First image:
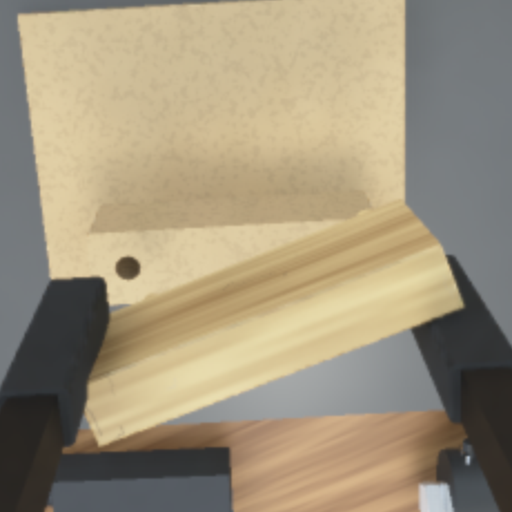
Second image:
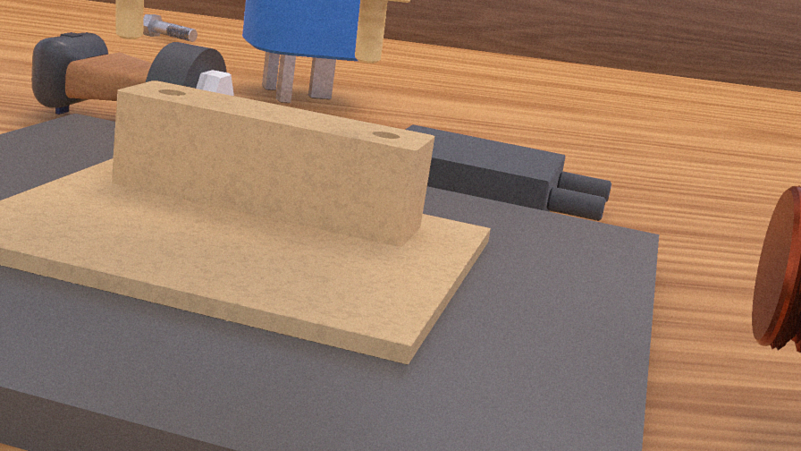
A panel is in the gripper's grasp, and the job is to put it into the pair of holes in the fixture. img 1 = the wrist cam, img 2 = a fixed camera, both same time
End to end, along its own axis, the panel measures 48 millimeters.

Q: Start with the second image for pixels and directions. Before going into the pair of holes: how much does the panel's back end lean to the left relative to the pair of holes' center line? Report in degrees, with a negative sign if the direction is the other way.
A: 2

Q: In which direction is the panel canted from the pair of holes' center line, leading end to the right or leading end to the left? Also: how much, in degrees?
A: 2° right

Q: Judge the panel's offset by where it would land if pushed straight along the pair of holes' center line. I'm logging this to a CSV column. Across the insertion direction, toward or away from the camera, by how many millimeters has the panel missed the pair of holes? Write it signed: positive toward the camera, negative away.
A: 2

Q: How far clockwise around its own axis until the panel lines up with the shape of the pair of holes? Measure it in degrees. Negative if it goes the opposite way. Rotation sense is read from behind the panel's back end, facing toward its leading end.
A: 19

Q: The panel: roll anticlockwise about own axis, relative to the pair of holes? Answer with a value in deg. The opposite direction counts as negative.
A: 19

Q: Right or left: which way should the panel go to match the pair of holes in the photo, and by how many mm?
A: Right, 7 mm

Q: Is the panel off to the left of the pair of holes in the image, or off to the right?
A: It's off to the left.

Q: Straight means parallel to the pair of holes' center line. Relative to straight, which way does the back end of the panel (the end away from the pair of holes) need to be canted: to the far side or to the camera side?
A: Far side

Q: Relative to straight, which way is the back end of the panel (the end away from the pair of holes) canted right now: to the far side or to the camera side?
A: Camera side

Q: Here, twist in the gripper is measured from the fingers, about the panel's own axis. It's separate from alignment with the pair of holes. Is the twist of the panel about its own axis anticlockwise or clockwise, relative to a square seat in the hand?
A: Anticlockwise

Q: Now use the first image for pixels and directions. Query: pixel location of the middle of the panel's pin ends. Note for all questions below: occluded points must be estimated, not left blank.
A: (259, 263)

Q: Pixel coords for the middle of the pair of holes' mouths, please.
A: (234, 262)

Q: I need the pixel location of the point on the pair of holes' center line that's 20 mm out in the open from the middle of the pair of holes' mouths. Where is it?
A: (235, 301)

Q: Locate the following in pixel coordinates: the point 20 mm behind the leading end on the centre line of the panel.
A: (262, 293)

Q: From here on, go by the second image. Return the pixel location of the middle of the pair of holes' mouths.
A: (276, 113)

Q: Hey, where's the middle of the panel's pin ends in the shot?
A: (249, 48)

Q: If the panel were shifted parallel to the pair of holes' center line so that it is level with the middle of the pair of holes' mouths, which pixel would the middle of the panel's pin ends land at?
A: (243, 111)

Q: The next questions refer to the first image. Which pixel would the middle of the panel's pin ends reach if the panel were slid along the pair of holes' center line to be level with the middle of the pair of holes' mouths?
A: (257, 240)
